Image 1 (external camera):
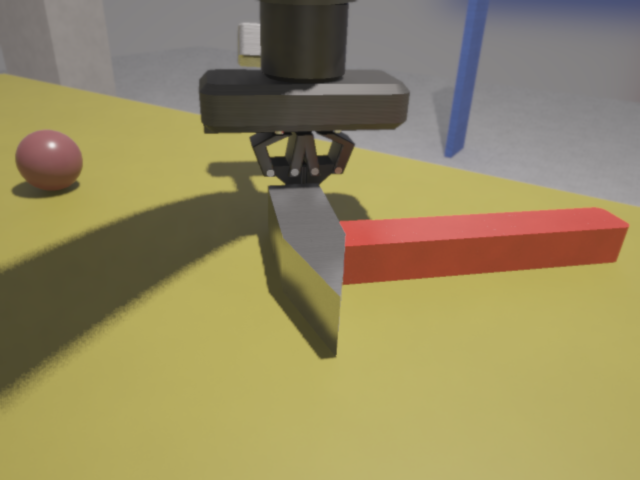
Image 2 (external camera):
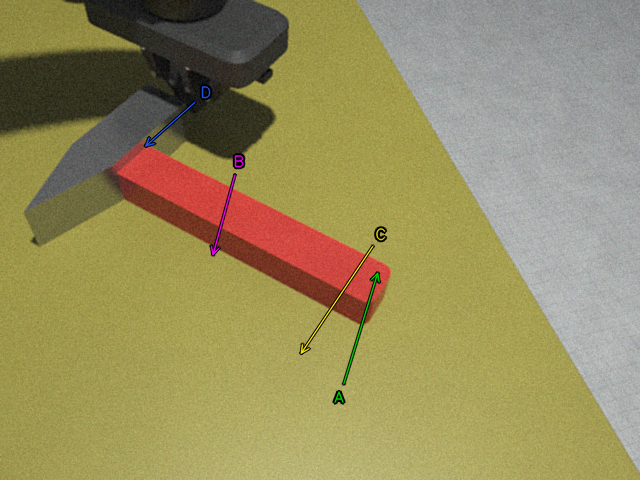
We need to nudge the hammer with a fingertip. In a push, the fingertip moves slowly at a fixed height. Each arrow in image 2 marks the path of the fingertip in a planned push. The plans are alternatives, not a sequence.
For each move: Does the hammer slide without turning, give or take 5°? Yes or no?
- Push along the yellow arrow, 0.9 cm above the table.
No
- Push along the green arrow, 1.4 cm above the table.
No
